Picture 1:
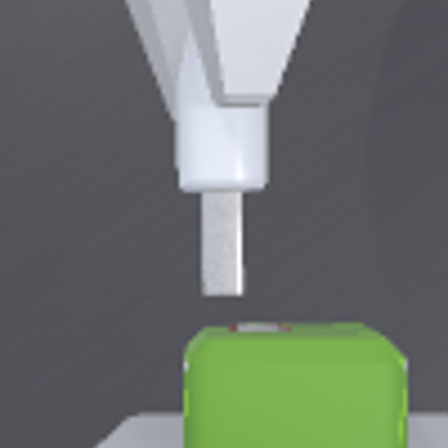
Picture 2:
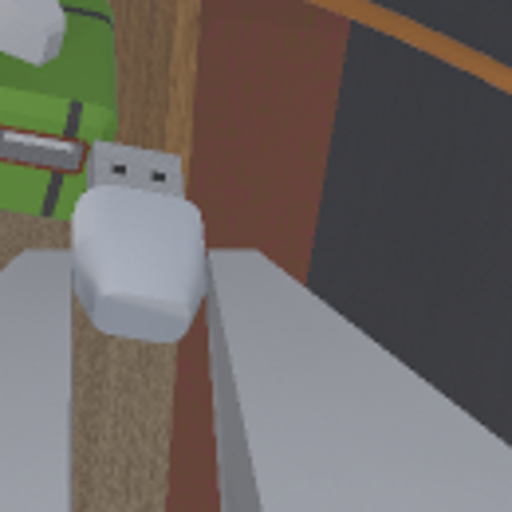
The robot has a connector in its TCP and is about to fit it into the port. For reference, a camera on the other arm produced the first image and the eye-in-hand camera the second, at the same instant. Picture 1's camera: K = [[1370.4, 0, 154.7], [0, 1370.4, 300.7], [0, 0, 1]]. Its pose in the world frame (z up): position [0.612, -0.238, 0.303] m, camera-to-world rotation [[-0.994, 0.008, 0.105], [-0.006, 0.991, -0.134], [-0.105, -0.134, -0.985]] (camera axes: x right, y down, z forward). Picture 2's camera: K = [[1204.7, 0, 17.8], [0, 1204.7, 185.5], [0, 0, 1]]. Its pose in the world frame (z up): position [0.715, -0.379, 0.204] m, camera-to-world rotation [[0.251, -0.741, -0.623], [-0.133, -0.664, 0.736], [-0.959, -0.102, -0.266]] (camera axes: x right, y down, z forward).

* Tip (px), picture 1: (223, 293)
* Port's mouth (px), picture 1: (259, 328)
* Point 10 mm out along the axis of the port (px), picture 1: (258, 234)
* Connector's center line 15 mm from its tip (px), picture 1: (221, 163)
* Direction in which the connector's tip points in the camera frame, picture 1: [0.01, 1.00, 0.04]
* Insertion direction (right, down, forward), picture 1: [0.01, 1.00, 0.04]
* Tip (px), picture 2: (133, 159)
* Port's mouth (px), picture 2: (37, 150)
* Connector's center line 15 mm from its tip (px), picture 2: (137, 233)
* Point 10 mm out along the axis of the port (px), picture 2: (35, 196)
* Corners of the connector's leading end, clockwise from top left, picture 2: (93, 138), (180, 154), (171, 180), (85, 164)
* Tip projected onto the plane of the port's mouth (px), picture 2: (132, 144)
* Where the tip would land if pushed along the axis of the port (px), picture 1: (223, 321)
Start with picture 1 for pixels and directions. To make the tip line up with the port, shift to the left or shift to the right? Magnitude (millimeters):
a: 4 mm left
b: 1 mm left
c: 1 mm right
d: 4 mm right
d
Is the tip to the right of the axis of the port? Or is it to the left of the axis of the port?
Left
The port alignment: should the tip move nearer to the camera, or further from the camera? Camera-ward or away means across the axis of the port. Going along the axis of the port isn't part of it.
Nearer
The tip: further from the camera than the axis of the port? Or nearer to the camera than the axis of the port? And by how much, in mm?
12 mm further
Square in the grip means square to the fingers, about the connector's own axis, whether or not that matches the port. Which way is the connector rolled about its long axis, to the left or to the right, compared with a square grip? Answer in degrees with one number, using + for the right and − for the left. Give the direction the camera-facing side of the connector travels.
-13.7
